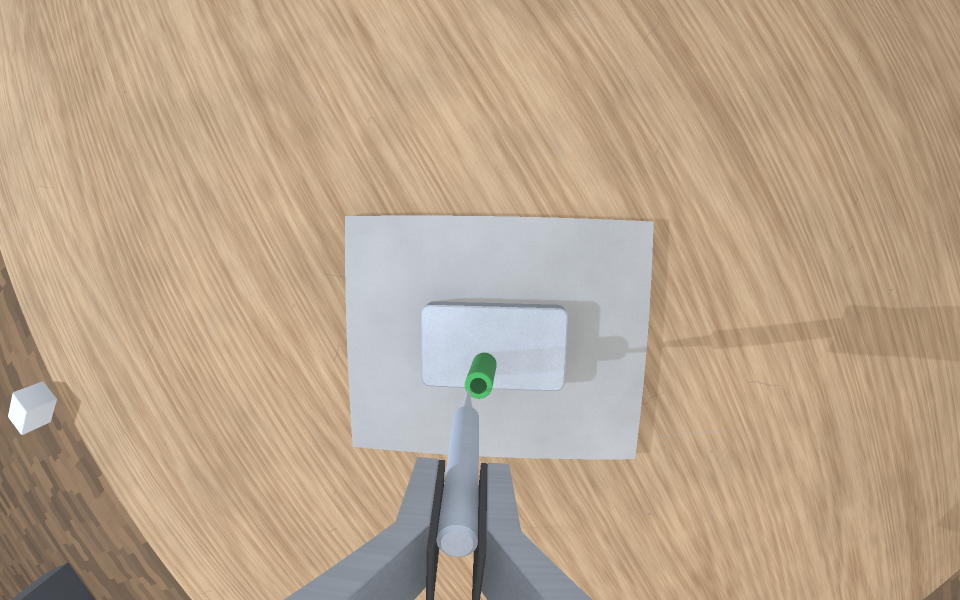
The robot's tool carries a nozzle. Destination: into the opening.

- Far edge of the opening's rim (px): (475, 393)
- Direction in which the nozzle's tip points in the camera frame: [0.00, -0.15, 0.99]
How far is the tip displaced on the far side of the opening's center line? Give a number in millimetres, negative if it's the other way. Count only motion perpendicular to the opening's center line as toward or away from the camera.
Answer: 3
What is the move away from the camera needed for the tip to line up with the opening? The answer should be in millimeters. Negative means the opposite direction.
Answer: -3
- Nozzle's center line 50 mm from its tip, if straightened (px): (452, 439)
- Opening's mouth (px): (478, 385)
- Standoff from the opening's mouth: 0 mm
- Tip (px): (468, 391)
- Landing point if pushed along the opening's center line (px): (468, 390)
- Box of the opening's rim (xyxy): [469, 377, 486, 393]
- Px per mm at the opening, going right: 2.4
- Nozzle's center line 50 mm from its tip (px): (464, 440)
